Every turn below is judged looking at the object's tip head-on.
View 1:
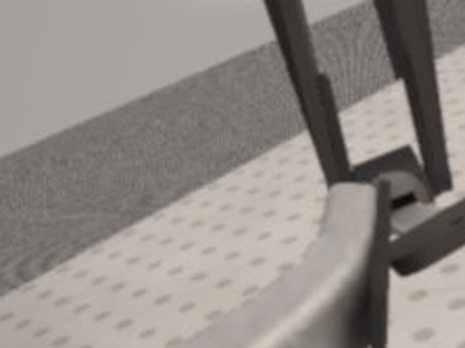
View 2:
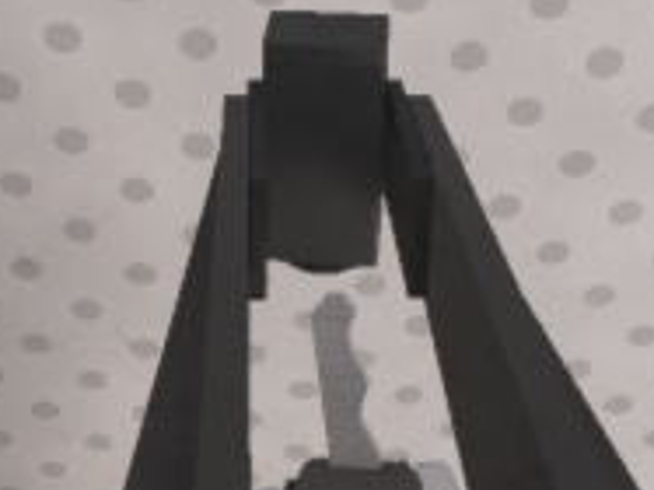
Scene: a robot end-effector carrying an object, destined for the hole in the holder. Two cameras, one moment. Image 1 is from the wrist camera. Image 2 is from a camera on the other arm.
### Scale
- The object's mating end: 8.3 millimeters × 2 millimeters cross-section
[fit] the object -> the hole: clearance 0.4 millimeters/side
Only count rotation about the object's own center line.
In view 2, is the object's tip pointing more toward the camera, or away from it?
Toward
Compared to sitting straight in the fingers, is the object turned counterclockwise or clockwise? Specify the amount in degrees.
31° clockwise
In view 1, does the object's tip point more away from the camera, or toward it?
Away
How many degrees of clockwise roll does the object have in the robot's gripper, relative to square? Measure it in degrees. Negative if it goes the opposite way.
+31
